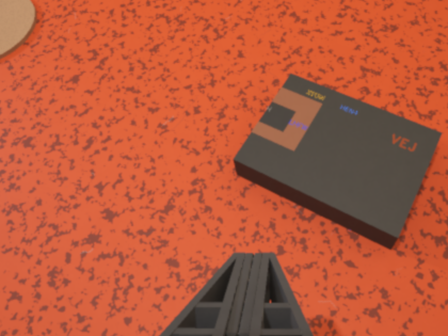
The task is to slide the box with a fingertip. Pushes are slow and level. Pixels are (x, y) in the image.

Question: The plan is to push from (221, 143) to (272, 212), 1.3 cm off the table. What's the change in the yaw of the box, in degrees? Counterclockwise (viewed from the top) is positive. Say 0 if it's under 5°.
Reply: 35
